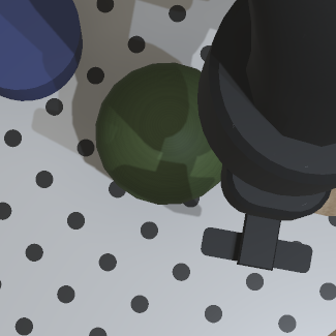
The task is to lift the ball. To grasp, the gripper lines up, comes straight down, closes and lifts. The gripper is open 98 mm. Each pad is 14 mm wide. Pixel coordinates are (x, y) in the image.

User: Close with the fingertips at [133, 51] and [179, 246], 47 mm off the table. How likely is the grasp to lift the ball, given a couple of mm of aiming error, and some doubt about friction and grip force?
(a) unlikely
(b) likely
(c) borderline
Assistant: c
